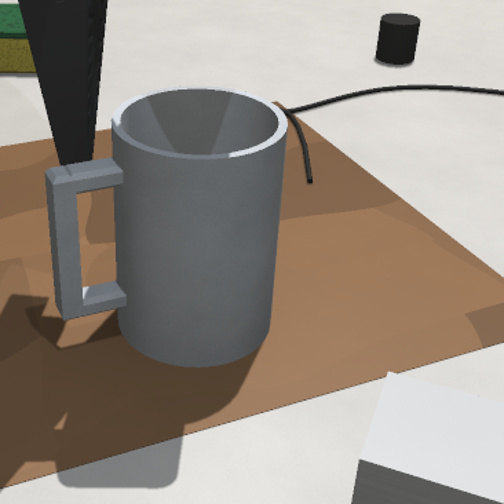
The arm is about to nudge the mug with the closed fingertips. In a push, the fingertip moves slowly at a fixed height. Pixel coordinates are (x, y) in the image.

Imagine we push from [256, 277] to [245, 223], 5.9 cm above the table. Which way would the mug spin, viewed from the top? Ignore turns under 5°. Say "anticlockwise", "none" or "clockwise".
anticlockwise
